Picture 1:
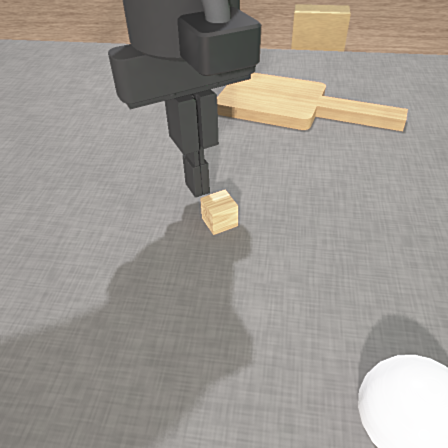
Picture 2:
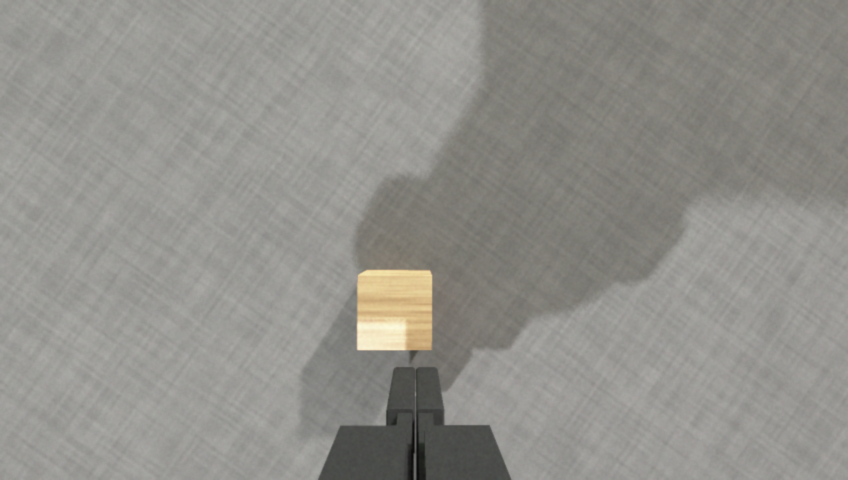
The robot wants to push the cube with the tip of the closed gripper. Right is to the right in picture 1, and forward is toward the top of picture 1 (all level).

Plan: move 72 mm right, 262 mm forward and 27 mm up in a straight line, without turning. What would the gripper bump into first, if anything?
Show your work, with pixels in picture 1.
Path of the gripper's tip: (197, 188) to (260, 42)
Height above the table: 19 mm to 46 mm
Nothing is in the way.
Answer: Nothing
